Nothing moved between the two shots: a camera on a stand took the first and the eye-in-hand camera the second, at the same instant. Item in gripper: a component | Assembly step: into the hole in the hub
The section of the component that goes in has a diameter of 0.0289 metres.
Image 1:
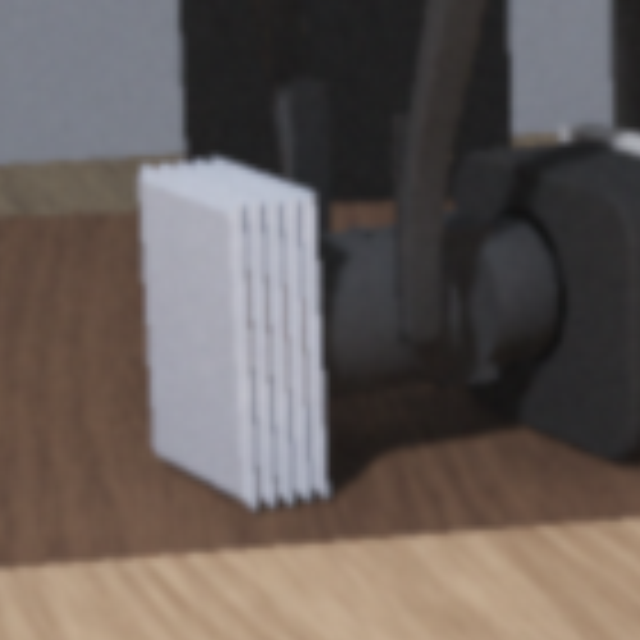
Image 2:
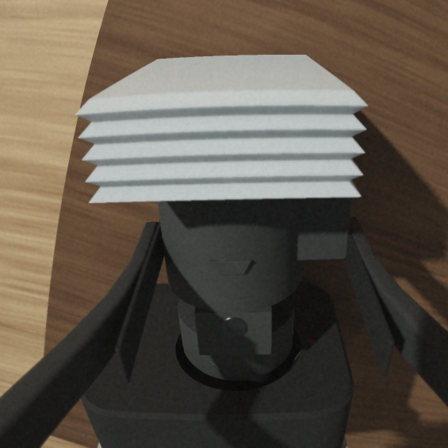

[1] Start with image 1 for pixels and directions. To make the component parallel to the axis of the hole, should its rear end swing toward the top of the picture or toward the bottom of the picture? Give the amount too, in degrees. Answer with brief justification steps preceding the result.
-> Tip at [522, 287]
50 mm back along its center line: [289, 322]
If it were straight, that would be at [289, 320]
The difference has a component of 2.0 px toward the bottom of the picture
At about 5.27 px/mm, that's 2.0 / 5.27 = 0.4 mm
Its rear end leans asin(0.4 / 50) = 0° that way
So: 0°
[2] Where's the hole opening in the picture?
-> [523, 286]
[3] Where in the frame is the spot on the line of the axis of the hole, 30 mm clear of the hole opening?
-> [387, 305]
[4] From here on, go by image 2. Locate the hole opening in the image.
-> [237, 344]
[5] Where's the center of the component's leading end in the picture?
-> [237, 343]
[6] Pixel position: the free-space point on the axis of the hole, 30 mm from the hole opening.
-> [232, 246]
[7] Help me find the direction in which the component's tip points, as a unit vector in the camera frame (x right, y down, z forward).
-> [0.02, 0.90, 0.44]
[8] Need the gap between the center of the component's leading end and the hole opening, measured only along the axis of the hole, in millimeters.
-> 0.3 mm
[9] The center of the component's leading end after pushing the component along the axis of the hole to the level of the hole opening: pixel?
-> [237, 343]
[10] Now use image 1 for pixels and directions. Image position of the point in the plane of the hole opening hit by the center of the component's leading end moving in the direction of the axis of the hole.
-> [523, 287]
